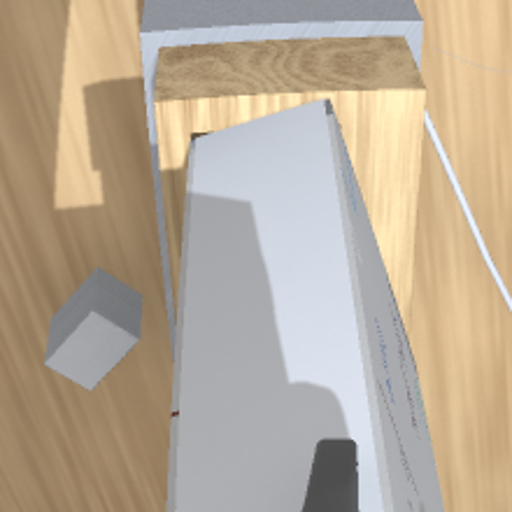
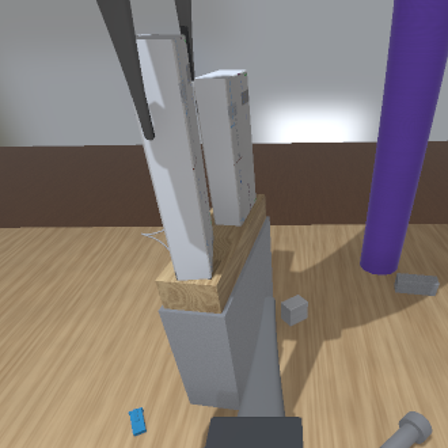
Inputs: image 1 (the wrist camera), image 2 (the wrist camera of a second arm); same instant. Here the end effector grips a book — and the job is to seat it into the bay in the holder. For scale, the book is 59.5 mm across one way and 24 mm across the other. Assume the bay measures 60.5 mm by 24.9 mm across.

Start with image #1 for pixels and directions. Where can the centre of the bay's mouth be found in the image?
(270, 275)
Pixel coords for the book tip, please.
(311, 258)
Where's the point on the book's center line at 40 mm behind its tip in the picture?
(325, 397)
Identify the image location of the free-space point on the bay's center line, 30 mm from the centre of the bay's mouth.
(280, 377)
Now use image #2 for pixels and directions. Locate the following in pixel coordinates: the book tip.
(196, 257)
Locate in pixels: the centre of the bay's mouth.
(208, 256)
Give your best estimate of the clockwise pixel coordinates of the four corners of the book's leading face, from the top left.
(184, 238), (213, 237), (211, 278), (177, 280)
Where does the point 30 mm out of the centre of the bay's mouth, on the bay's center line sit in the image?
(201, 218)
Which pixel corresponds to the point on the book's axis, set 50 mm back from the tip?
(184, 190)
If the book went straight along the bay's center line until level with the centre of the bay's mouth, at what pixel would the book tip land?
(197, 258)
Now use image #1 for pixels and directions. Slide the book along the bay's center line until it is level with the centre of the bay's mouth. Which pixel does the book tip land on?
(311, 255)
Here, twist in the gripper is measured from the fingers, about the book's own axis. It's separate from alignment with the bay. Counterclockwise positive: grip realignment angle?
-15.6°
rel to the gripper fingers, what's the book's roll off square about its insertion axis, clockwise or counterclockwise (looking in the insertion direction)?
counterclockwise
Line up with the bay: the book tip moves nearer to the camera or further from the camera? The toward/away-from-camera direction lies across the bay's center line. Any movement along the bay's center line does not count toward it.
further
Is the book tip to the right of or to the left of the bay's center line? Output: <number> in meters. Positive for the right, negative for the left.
0.008
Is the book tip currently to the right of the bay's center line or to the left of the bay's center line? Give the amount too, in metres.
right, 0.008 m
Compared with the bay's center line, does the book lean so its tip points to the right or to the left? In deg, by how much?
right, 1.6 degrees
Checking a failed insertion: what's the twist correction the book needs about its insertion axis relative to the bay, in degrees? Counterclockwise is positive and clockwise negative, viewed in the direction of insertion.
-16.7°
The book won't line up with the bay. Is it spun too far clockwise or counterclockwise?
It's spun 16.7° too far counterclockwise.
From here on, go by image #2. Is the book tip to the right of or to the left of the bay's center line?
left
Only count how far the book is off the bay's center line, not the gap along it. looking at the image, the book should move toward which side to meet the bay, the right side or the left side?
the right side
